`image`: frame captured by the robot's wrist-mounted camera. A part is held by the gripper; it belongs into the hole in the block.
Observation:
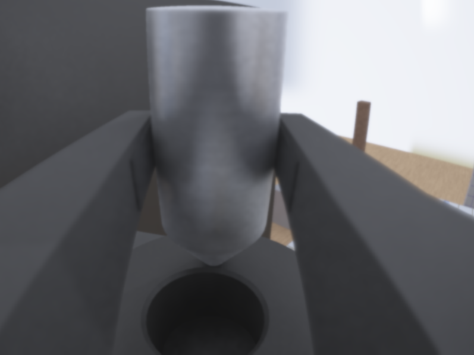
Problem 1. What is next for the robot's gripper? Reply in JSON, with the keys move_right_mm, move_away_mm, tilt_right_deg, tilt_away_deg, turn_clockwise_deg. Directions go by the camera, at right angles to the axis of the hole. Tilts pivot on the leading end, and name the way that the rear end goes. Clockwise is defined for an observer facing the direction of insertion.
{"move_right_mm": -3.9, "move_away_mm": -20.6, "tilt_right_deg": -2, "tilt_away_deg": 0, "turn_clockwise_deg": 0}
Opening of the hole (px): (204, 314)
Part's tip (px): (213, 257)
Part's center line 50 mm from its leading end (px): (215, 103)
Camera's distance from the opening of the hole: 8.5 cm

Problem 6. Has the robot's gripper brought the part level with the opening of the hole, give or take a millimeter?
Yes
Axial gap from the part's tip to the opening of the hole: 0.3 mm
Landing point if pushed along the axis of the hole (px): (213, 258)
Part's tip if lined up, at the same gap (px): (204, 314)
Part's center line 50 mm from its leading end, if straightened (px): (206, 104)
